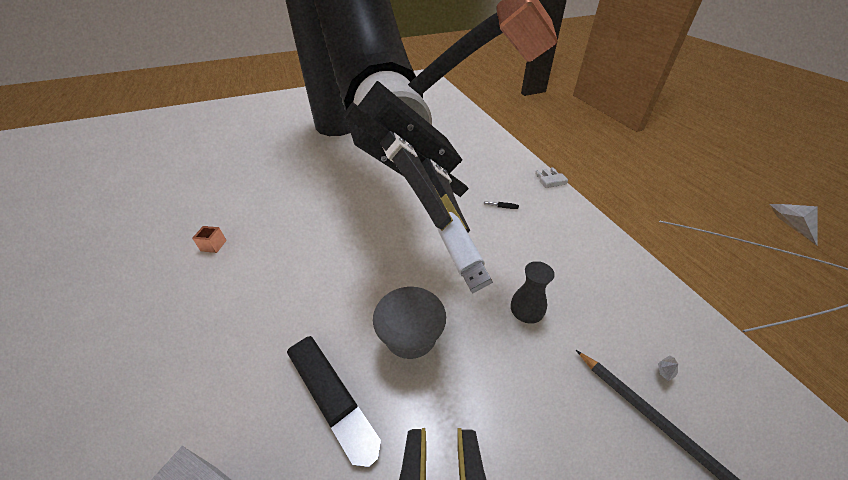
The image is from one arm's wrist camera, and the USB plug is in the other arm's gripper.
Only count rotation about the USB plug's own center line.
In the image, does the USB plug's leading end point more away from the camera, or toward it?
Toward

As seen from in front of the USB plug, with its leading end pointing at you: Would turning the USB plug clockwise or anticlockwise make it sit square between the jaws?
Anticlockwise

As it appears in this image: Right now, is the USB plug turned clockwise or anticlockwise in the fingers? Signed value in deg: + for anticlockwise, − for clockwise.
-21
